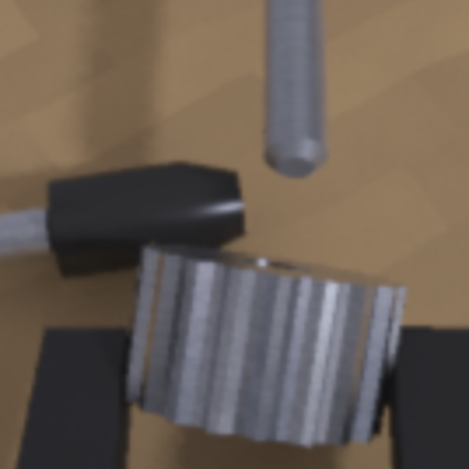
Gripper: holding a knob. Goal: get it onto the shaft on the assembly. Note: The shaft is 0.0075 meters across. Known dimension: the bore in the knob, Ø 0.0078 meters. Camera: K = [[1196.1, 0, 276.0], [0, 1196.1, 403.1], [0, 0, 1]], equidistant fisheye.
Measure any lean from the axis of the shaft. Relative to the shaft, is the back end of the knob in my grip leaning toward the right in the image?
No
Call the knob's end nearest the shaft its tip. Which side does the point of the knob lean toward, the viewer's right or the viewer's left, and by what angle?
The viewer's right, 9°
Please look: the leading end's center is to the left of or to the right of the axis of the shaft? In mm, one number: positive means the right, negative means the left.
-2
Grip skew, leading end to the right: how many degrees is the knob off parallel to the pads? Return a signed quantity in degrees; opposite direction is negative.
+9
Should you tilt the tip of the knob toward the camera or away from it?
away
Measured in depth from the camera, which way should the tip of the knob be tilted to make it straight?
Away from the camera
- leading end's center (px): [274, 264]
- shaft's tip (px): [296, 168]
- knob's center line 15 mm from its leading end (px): [253, 399]
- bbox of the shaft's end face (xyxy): [277, 157, 314, 178]
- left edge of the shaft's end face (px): [277, 168]
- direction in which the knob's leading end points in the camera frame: [0.15, -0.97, -0.18]
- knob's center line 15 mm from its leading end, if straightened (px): [274, 392]
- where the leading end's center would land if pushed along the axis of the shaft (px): [274, 165]
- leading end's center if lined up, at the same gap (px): [296, 266]
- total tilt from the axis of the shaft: 35°
